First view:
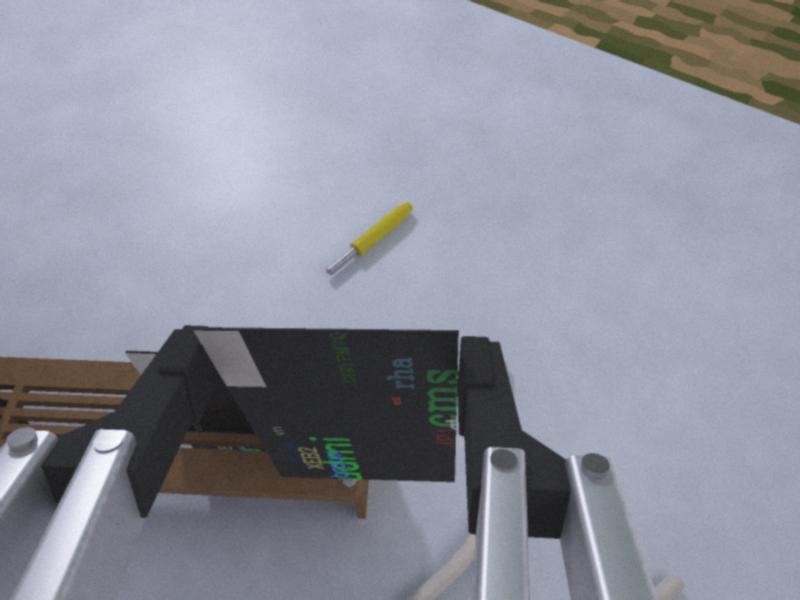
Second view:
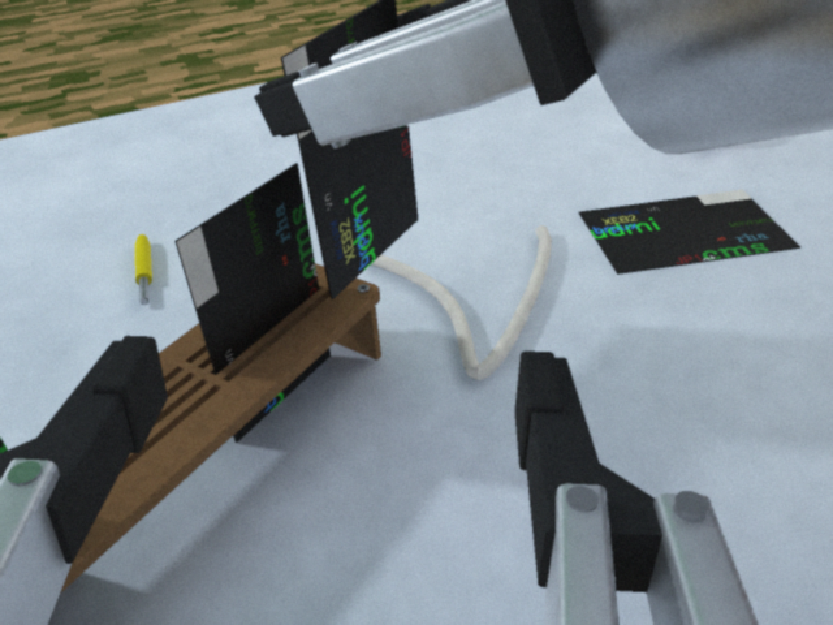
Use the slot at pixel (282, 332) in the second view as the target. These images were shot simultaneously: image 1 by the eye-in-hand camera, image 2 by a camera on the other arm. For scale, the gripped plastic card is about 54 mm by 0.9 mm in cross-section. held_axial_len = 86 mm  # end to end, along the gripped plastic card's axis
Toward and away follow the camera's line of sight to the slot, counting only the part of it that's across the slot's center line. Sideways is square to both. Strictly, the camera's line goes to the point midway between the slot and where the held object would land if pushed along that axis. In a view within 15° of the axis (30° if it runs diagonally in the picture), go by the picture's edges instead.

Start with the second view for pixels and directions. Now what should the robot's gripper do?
Tilt the gripped plastic card's top 2° to the right, pivoting on its tip. Move the gripped plastic card 37.4 mm to the left and 19.9 mm nearer to the camera. Then slide it straight in.
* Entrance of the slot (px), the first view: (253, 446)
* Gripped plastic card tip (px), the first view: (367, 478)
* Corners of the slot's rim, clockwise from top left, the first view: (173, 439), (336, 446), (335, 454), (170, 447)
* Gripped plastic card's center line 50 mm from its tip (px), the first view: (346, 408)
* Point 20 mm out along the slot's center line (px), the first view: (240, 422)
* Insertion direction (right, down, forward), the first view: [0.01, 0.57, 0.82]
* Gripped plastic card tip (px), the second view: (377, 257)
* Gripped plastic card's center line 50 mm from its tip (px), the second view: (358, 133)
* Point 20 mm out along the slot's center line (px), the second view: (272, 286)
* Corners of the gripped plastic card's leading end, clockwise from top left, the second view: (333, 297), (414, 221), (416, 222), (335, 297)
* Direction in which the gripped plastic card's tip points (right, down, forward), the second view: [0.09, 0.76, 0.64]
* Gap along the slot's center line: 11.5 mm
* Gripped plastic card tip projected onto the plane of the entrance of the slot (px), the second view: (380, 283)
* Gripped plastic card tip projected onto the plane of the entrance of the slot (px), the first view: (369, 490)
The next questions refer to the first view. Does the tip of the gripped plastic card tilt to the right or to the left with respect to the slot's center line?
Right
